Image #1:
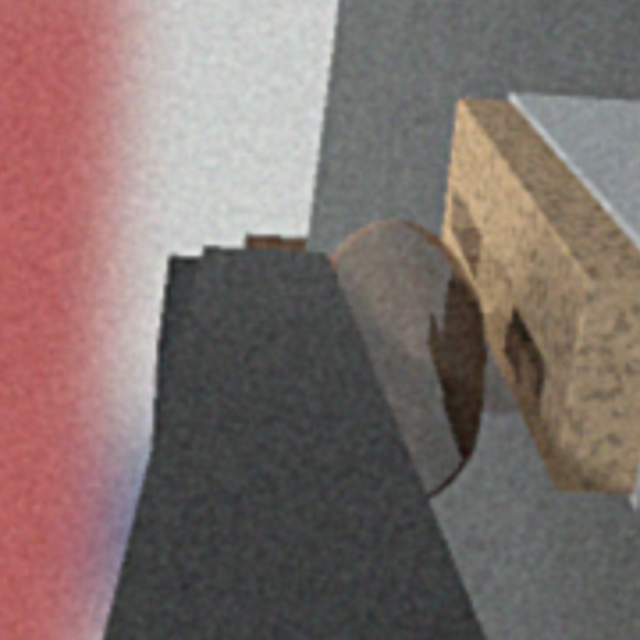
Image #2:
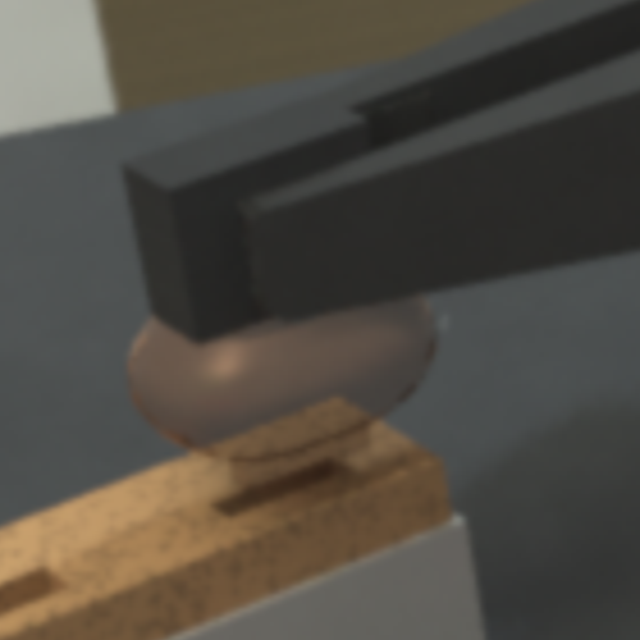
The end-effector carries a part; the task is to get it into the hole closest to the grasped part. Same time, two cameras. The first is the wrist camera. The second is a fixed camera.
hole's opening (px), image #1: (526, 350)
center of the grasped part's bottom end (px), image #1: (520, 362)
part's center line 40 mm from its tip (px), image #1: (232, 347)
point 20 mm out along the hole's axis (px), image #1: (386, 343)
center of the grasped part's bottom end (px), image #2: (303, 464)
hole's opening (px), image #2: (280, 487)
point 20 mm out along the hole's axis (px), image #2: (257, 360)
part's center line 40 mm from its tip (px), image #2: (256, 206)
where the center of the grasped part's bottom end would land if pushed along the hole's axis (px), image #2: (305, 476)
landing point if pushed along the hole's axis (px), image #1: (533, 362)
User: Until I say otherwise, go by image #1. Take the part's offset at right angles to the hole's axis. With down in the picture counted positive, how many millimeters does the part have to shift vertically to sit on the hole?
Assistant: -1.6 mm
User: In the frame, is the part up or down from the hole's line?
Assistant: It's down from the line in the frame.
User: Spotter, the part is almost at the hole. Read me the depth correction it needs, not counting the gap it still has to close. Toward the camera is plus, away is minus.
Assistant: -3.8 mm
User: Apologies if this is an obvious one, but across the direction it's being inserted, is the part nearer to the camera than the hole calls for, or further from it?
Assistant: nearer
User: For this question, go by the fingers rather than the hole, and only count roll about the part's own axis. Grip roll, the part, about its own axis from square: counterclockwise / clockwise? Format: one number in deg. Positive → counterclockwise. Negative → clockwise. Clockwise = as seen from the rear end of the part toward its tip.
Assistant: +5.4
